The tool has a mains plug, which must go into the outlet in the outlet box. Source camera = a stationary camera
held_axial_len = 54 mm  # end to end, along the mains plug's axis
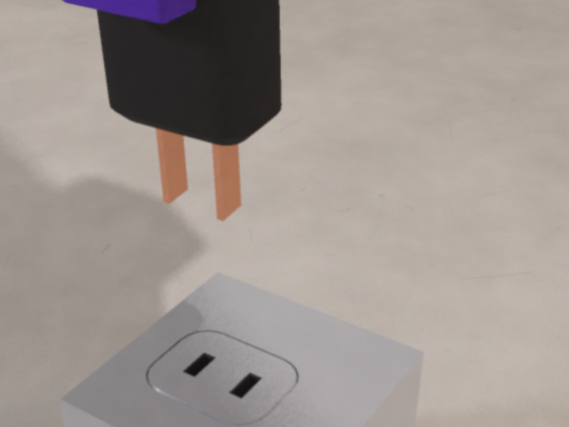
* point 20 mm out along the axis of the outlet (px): (220, 302)

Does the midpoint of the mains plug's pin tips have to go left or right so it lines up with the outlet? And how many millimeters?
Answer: right, 3 mm

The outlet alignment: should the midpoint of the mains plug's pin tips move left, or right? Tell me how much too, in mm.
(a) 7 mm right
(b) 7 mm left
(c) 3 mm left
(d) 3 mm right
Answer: d
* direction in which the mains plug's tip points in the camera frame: [0.04, 0.82, 0.58]
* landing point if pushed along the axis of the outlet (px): (208, 380)

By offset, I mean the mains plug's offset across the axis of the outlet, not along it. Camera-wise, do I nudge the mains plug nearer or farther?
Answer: farther

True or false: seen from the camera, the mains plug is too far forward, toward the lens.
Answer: True
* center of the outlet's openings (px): (222, 374)
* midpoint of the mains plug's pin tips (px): (202, 205)

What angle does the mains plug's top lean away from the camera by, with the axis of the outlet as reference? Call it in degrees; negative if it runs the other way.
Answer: -1
